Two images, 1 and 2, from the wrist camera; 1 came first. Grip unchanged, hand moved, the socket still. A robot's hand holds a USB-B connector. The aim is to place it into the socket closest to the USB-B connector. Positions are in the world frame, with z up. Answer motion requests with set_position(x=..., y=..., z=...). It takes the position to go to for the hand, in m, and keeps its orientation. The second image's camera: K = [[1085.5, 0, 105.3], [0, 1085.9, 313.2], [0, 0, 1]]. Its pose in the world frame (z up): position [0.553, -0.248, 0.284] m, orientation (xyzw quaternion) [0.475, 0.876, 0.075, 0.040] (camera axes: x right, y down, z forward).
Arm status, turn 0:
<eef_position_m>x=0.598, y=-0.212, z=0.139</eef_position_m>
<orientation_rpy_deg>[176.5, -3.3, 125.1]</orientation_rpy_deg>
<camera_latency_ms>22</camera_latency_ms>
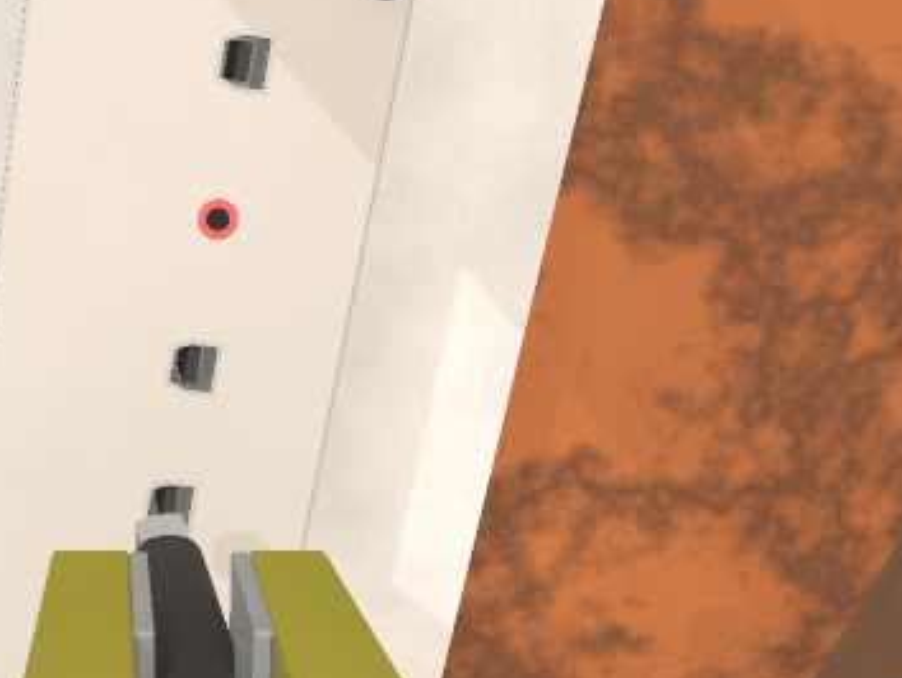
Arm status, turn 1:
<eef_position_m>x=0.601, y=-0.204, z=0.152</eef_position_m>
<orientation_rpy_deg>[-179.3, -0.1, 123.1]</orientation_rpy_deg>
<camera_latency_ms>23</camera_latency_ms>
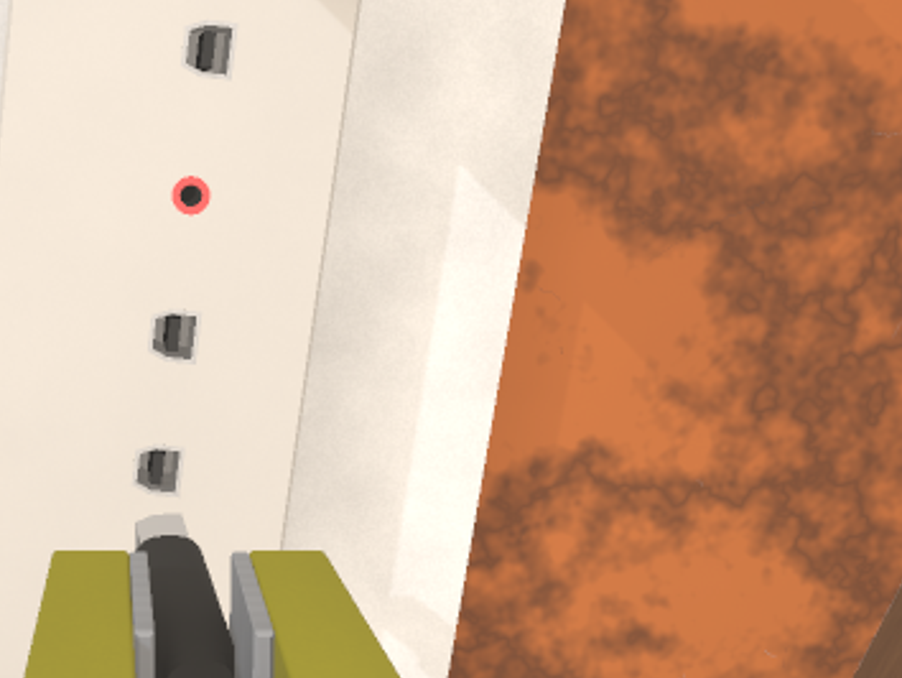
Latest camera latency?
23 ms
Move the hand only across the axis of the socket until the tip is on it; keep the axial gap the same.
set_position(x=0.600, y=-0.203, z=0.152)
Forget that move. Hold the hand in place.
set_position(x=0.601, y=-0.204, z=0.152)
